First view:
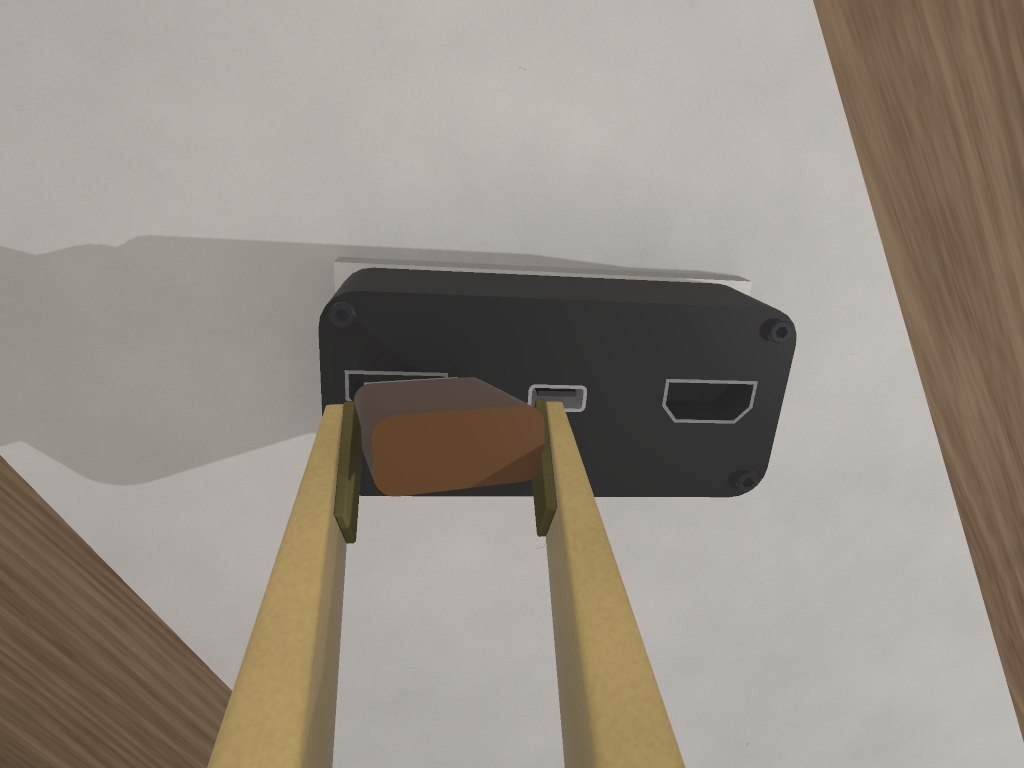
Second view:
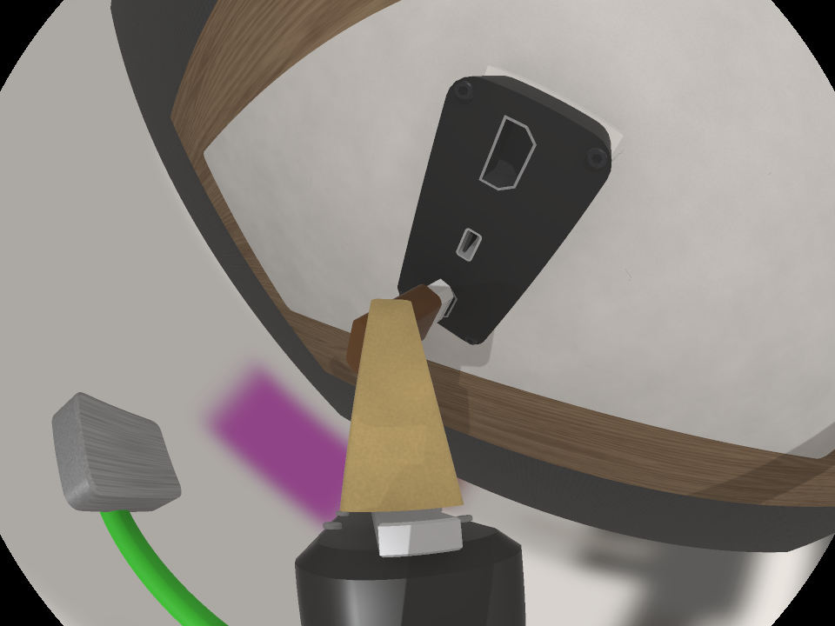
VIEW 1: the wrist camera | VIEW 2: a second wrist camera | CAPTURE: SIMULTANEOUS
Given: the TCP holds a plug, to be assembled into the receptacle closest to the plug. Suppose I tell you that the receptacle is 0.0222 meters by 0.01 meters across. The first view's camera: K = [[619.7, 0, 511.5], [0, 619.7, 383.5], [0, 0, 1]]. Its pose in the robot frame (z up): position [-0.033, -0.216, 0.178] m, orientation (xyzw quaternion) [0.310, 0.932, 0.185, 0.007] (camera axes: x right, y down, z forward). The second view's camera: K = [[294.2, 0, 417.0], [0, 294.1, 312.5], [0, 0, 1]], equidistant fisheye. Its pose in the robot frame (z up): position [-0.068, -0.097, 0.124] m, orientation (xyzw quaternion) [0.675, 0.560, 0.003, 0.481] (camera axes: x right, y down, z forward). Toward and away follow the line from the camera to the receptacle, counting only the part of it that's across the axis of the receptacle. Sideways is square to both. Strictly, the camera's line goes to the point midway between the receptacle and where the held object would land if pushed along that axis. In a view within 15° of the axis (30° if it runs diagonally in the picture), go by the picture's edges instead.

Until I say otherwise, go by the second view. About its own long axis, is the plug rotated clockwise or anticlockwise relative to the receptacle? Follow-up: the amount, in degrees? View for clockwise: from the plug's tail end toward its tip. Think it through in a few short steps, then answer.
Across its tip, its midline runs from (432, 295) to (447, 308)
Matched to the receptacle, that would run from (433, 295) to (447, 308)
So it's rolled about 2° anticlockwise
=> anticlockwise, 2°

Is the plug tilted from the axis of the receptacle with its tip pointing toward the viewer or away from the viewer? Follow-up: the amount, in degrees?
away, 11°

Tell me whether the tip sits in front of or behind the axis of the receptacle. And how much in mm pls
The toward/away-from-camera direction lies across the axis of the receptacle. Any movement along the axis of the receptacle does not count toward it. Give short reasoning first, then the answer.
The second view: tip at (440, 301), receptacle at (442, 302)
The first view: tip at (412, 399), receptacle at (396, 394)
Let g be the gap along the axis, d the offset away from the second view's camera, and s the offset to the right in the second view
s ≈ -0.7 mm
In the second view it looks 0.4 mm out along the axis: 0.8 g + 0.6 d = 0.4
In the first view it looks 3.7 mm across the axis (right is positive): -1.0 d + 0.04 s = 3.7
Solving: g = 3.3 mm, d = -3.7 mm
=> in front, 3.7 mm

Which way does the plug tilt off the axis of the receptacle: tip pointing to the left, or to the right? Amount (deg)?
right, 13°
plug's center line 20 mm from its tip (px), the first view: (428, 415)
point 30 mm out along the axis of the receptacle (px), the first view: (385, 451)
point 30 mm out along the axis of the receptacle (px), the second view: (407, 346)
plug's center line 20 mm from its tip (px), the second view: (411, 319)
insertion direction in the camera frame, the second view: [0.53, -0.65, 0.54]
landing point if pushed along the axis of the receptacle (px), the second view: (443, 297)
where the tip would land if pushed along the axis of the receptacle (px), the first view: (412, 394)

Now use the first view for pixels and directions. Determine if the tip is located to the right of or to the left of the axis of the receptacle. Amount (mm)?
right, 3.7 mm

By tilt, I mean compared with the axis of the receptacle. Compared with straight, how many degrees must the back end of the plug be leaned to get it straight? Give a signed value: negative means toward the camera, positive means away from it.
+14°
